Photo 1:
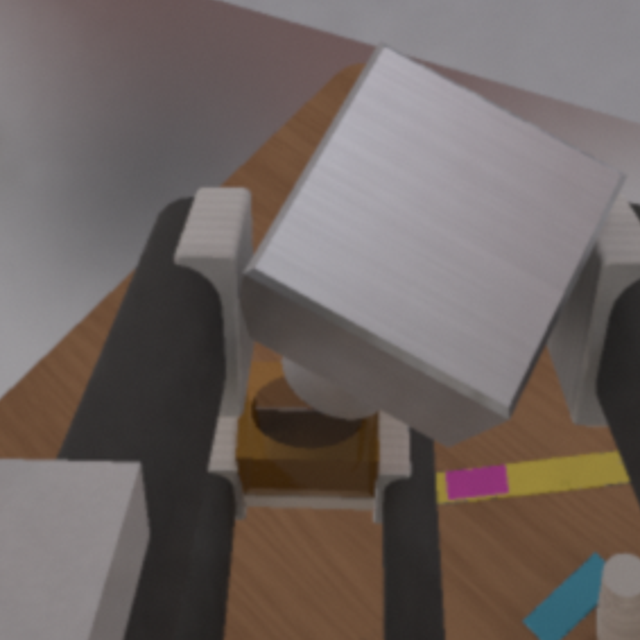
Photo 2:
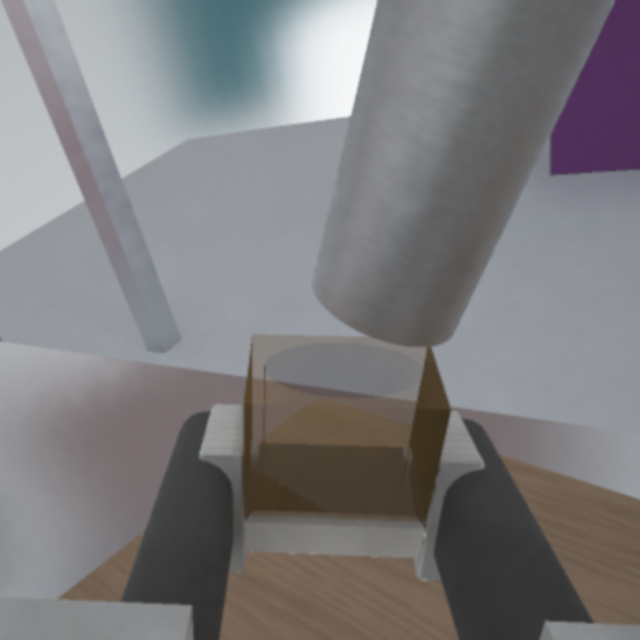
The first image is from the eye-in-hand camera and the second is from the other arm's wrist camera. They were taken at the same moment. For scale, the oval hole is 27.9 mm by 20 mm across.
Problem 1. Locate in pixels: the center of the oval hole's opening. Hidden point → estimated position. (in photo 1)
(308, 409)
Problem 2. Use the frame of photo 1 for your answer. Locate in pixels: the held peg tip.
(334, 375)
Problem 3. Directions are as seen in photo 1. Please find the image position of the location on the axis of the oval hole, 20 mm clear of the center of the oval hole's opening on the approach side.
(307, 370)
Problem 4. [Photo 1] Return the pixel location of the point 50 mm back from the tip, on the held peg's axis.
(372, 322)
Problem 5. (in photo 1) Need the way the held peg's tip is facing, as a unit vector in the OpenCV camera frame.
[-0.10, 0.22, 0.97]
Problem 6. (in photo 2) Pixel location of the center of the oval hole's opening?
(342, 368)
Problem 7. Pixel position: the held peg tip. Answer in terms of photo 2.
(383, 303)
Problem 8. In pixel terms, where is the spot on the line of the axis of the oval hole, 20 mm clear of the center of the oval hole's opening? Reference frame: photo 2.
(354, 254)
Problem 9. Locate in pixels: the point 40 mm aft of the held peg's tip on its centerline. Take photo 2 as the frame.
(475, 38)
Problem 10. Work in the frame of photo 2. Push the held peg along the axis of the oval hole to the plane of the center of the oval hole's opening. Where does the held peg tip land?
(375, 359)
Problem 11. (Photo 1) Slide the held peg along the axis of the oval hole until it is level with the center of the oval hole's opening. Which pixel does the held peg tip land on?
(334, 395)
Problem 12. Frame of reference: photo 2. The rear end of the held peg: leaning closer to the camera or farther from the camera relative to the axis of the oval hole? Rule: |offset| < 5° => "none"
closer
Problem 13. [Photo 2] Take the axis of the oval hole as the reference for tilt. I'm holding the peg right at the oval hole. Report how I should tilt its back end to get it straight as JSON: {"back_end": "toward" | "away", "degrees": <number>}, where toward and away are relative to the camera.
{"back_end": "away", "degrees": 15}
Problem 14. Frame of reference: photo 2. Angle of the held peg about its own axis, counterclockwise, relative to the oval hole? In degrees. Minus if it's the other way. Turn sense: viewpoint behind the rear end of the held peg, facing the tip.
-26
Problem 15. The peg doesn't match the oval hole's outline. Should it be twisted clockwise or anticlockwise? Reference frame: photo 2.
anticlockwise
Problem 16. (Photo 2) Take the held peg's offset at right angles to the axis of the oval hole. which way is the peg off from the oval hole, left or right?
right
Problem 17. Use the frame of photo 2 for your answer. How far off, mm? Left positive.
-6 mm
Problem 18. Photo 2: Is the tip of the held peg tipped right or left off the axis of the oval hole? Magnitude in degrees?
left, 9°
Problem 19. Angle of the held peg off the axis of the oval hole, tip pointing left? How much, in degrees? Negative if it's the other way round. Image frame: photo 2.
+9
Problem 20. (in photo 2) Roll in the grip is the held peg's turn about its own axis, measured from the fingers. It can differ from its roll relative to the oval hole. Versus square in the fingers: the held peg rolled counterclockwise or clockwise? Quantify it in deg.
clockwise, 27°
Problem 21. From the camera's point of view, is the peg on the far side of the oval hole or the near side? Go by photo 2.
The far side
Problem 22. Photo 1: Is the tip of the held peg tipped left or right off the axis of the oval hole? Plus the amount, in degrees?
left, 7°
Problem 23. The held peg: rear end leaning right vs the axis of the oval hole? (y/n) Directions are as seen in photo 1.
yes
